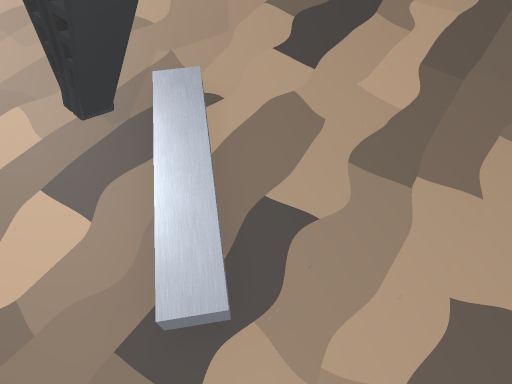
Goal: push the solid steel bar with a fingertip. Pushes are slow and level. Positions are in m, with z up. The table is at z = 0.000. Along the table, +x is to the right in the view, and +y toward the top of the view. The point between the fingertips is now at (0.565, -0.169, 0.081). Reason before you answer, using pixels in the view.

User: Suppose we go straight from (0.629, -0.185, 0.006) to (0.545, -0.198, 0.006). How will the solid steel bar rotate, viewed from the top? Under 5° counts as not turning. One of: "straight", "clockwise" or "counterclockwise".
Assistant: Center of mass: (185, 174)
Path: (258, 232) to (93, 257)
Looking along the push, its line passes 0.042 m left of the center of mass.
Pushing on the left turns it clockwise.
Answer: clockwise
